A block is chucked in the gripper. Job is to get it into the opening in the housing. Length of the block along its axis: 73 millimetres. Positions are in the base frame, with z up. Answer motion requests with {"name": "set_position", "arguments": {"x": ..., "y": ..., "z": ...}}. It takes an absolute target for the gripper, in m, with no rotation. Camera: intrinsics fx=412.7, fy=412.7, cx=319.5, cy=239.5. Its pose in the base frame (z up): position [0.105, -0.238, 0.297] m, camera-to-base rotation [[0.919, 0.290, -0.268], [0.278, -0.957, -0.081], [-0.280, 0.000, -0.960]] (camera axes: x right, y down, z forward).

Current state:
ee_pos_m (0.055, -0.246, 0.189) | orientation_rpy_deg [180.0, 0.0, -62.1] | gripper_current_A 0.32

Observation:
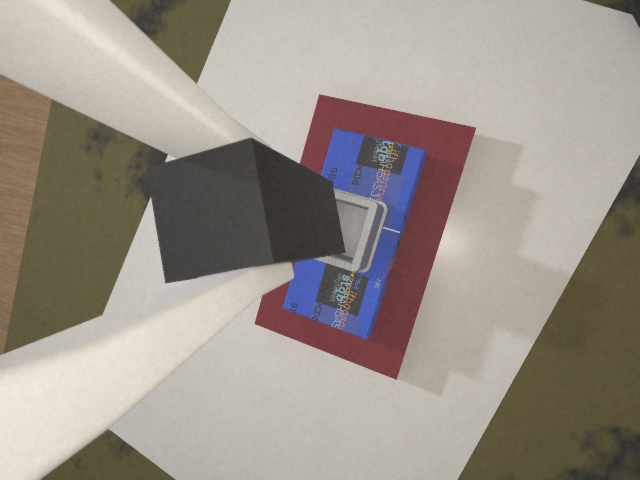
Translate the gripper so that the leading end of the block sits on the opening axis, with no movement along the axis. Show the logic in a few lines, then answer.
Now at (0.055, -0.246, 0.189)
Move by (-0.006, -0.001, 0.000)
x: 0.055 - 0.006 = 0.049
y: -0.246 - 0.001 = -0.247
z: 0.189 + 0.000 = 0.189
=> {"name": "set_position", "arguments": {"x": 0.049, "y": -0.247, "z": 0.189}}

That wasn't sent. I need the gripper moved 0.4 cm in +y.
{"name": "set_position", "arguments": {"x": 0.055, "y": -0.242, "z": 0.189}}
